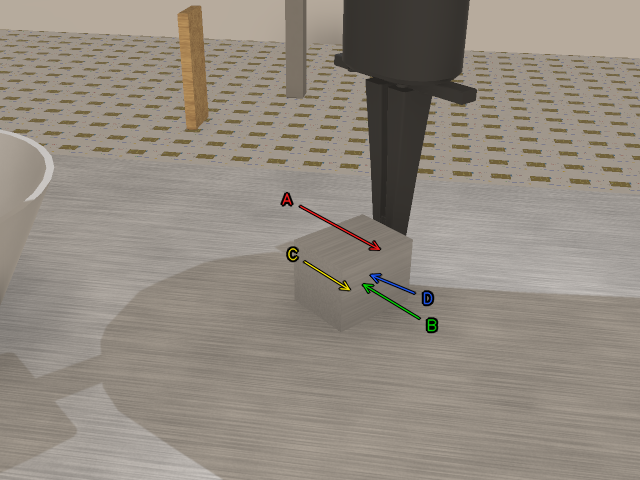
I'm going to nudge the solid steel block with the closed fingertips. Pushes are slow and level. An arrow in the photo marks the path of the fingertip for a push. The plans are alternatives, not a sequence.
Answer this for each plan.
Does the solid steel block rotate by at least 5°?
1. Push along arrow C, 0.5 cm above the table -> No
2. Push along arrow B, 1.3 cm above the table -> No
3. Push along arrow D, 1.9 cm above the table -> No
